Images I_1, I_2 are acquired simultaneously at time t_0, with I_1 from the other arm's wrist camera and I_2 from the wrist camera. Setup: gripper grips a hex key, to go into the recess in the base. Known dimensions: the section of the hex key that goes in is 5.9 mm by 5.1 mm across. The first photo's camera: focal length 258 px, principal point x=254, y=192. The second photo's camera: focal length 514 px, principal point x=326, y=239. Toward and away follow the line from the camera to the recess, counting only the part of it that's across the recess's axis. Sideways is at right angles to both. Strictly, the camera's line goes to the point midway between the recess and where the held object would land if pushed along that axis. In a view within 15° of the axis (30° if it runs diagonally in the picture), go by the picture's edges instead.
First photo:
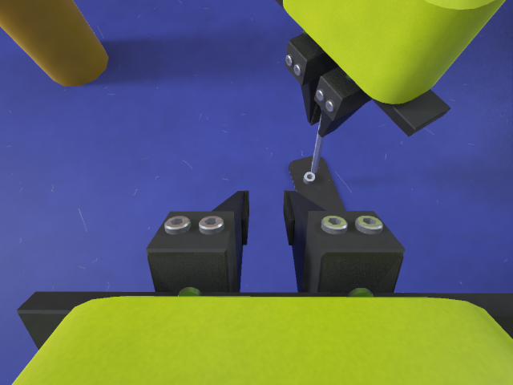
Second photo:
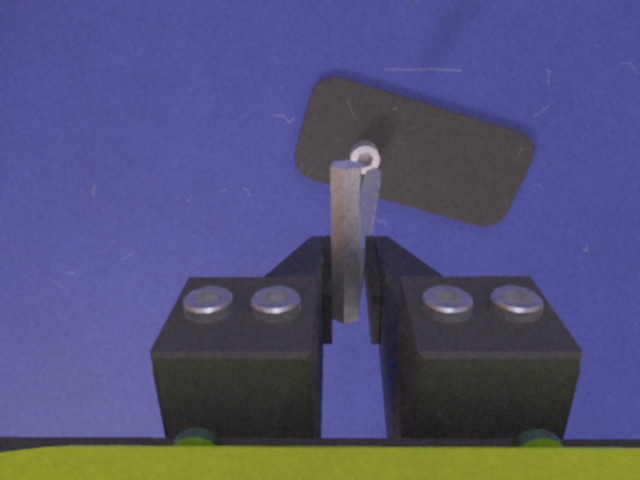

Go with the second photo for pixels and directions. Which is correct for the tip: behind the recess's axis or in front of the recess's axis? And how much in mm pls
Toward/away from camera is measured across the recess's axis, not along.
0.8 mm behind
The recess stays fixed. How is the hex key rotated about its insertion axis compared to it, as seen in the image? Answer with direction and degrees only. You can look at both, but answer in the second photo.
counterclockwise 17 degrees
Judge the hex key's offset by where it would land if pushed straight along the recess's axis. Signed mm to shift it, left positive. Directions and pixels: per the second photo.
1.9 mm
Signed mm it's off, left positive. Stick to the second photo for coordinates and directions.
-1.9 mm
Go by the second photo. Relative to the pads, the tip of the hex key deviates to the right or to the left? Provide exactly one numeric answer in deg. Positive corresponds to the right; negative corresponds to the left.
8
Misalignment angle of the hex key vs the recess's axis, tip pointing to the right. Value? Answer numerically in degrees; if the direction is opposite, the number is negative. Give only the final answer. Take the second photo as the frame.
8
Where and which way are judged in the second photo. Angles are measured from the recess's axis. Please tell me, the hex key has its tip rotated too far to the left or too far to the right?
Too far to the right.
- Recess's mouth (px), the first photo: x=309, y=176
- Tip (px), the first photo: x=313, y=171
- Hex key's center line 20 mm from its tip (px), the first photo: x=316, y=159
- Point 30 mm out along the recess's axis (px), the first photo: x=315, y=162
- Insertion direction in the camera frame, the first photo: [0.02, 0.35, 0.93]
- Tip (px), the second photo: x=373, y=175
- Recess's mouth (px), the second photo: x=365, y=160
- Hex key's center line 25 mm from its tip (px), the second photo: x=367, y=201
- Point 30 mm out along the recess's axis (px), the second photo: x=370, y=187
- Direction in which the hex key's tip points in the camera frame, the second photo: [0.15, -0.42, 0.89]
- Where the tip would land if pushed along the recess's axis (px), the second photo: x=370, y=161
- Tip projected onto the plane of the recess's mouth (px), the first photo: x=310, y=178
